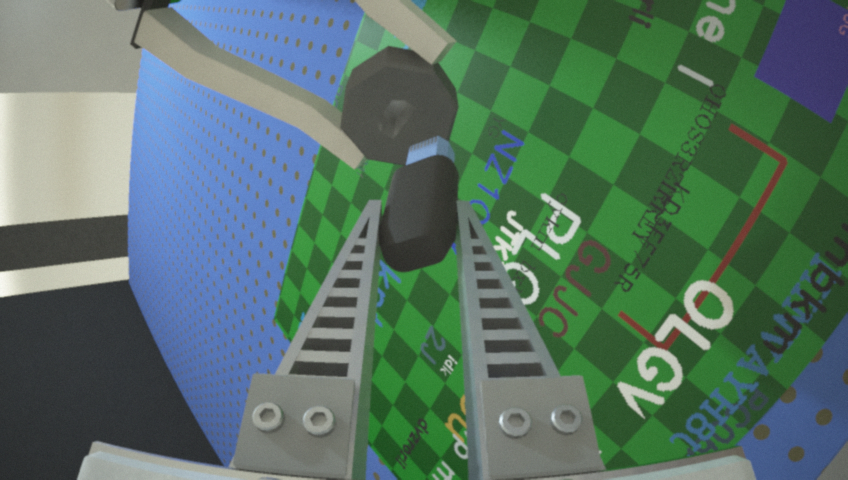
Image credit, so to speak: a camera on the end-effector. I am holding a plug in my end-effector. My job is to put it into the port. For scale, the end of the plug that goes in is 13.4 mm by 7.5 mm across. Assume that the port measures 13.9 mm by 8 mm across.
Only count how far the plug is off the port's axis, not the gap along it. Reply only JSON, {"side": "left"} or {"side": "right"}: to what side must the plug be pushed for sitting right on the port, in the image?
{"side": "left"}

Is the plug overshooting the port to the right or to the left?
right

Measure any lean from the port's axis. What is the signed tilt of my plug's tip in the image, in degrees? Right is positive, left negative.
5°

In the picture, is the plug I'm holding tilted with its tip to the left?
No

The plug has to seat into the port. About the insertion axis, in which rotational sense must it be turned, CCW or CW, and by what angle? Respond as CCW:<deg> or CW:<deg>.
CCW:30

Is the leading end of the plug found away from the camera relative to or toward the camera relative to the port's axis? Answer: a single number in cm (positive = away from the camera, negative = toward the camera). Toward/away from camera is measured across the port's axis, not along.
0.35

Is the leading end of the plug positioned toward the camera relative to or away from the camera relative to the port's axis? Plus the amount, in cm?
away, 0.35 cm

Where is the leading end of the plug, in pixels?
(429, 150)

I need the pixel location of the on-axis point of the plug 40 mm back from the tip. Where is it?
(416, 236)

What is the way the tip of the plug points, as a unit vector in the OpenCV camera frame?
[0.08, -0.65, 0.75]

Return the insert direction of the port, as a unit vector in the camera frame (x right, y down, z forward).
[0.00, -0.66, 0.75]

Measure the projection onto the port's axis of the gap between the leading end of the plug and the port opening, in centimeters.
1.43 cm

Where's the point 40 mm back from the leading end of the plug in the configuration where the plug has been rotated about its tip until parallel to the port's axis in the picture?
(431, 238)

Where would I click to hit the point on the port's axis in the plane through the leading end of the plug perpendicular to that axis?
(391, 139)

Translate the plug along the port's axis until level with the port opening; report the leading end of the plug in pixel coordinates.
(428, 128)

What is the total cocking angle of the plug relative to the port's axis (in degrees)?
5°
